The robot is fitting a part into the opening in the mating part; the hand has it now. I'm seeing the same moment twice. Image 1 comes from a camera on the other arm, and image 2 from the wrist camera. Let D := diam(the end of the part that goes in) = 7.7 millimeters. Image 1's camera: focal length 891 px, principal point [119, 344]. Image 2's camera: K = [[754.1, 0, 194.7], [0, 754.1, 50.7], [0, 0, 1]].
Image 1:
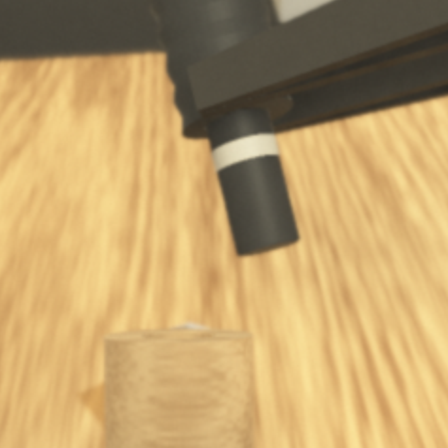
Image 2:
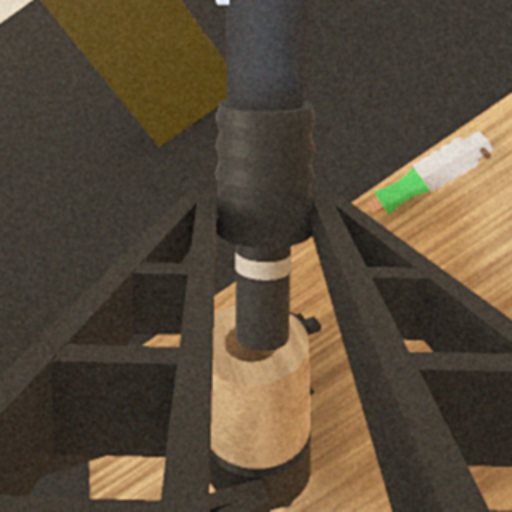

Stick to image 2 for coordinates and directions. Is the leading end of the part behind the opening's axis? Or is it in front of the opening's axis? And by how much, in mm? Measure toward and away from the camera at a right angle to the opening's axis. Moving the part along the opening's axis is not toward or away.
10.7 mm in front

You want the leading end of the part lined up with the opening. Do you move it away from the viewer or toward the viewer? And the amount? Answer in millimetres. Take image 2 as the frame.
10.7 mm away

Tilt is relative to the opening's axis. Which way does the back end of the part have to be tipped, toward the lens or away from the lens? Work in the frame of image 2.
Toward the lens

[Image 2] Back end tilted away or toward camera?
away

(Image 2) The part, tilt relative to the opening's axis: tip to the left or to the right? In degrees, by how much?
3.7° left

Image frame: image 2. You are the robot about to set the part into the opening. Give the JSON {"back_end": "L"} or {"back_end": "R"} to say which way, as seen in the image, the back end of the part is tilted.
{"back_end": "R"}

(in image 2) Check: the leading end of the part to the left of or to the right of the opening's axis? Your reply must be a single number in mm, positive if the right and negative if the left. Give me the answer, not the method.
1.6

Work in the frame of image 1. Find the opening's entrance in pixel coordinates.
[178, 335]

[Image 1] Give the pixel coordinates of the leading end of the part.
[268, 249]

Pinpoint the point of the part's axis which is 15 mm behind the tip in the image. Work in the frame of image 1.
[238, 127]

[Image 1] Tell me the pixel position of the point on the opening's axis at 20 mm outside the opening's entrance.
[176, 168]

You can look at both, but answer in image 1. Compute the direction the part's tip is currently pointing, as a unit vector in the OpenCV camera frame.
[0.23, 0.97, -0.03]

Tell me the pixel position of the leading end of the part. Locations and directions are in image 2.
[262, 337]

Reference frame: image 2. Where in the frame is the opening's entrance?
[251, 341]

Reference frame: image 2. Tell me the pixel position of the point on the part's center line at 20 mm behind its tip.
[264, 201]

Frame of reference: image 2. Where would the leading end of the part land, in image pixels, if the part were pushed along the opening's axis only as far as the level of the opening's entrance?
[265, 393]

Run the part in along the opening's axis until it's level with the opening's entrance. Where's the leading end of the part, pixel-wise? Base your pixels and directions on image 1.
[268, 334]

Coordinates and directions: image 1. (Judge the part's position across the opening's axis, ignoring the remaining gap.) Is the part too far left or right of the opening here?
right
